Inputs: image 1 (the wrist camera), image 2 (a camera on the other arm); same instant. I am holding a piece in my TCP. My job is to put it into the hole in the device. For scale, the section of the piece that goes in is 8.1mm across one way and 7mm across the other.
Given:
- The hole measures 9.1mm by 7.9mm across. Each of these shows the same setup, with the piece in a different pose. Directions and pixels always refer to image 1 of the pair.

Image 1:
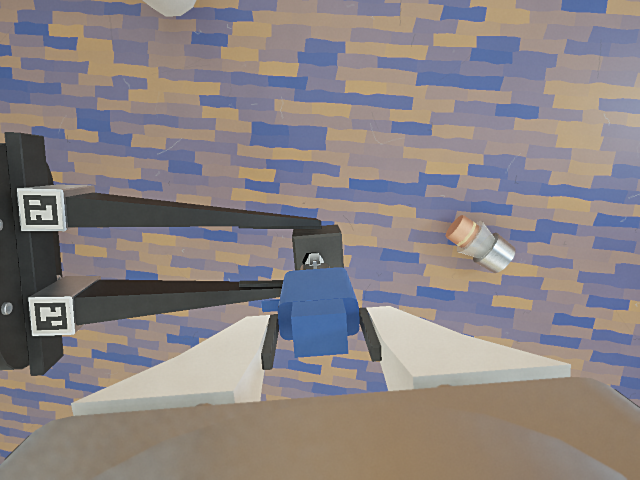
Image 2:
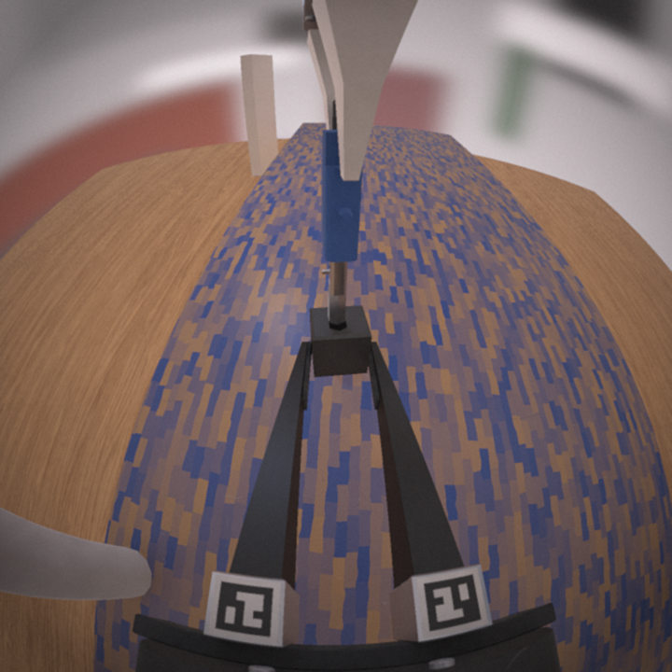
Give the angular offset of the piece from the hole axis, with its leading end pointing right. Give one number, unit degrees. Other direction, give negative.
0
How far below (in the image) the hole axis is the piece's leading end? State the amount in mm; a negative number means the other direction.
-1
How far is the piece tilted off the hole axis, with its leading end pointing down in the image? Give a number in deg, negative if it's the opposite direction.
0
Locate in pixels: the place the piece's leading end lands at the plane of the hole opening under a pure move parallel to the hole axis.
[314, 259]

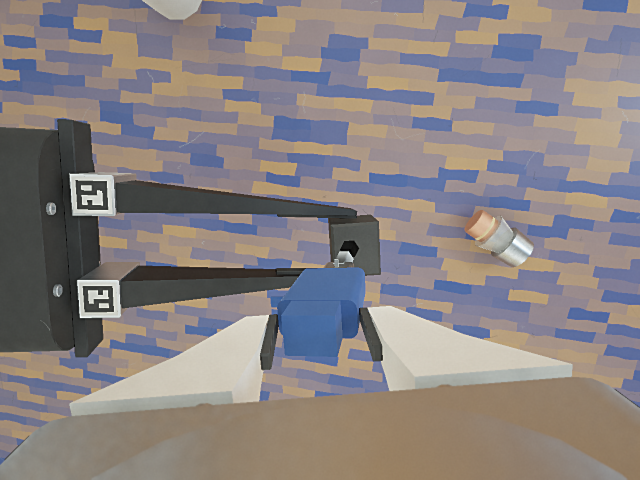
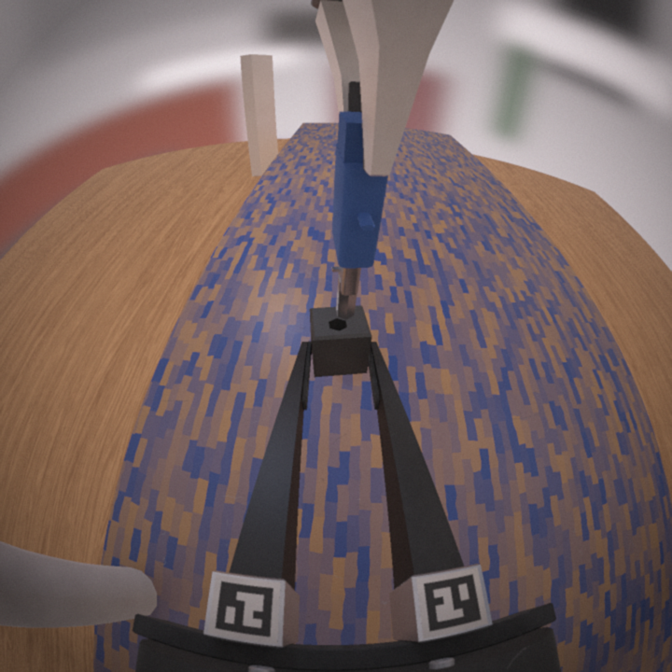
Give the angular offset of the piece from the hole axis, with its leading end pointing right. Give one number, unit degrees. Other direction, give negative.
+12
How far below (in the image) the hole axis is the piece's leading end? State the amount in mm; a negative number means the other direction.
+3
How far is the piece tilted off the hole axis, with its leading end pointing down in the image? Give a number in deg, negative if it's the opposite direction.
-1
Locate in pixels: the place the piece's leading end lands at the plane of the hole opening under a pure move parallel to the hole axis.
[342, 254]

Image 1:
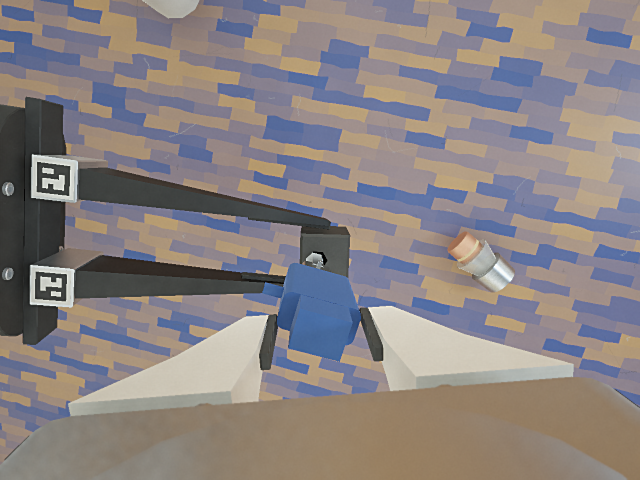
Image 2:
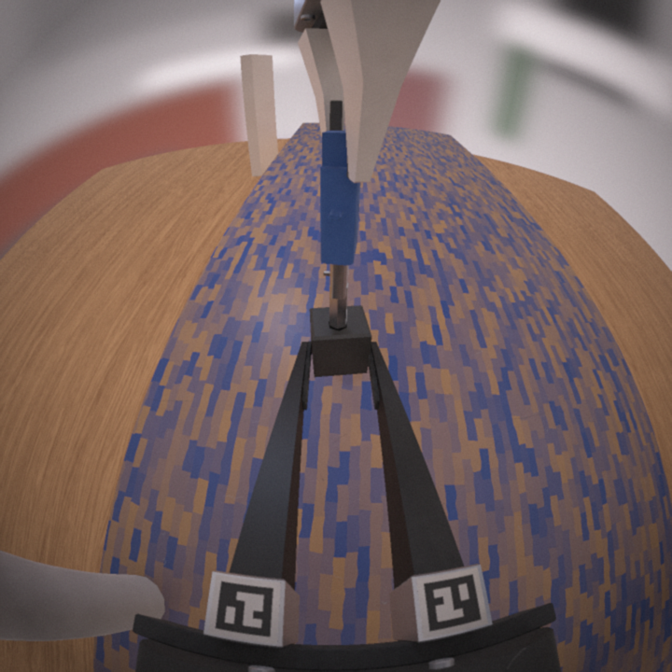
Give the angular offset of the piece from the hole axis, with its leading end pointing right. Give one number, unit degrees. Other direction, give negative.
-1
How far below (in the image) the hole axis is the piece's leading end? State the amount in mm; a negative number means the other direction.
0
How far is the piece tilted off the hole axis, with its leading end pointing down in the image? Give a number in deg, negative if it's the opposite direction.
0
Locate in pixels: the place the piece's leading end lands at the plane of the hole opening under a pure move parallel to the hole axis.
[314, 259]

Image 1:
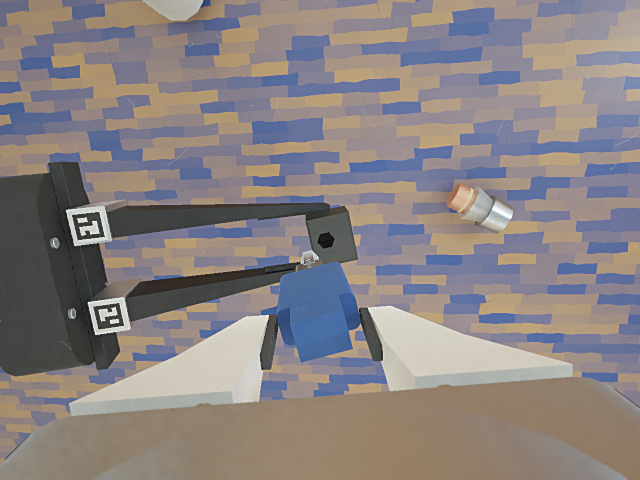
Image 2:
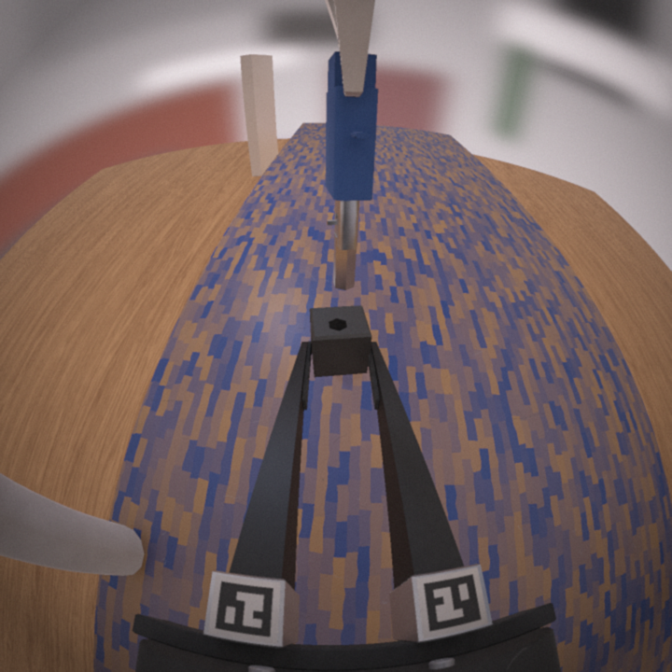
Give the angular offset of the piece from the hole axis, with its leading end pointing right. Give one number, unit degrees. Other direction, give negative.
-2
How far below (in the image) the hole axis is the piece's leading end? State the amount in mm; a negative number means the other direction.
+2
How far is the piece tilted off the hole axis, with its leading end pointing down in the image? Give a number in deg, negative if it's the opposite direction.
0
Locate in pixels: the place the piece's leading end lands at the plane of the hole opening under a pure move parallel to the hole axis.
[308, 244]
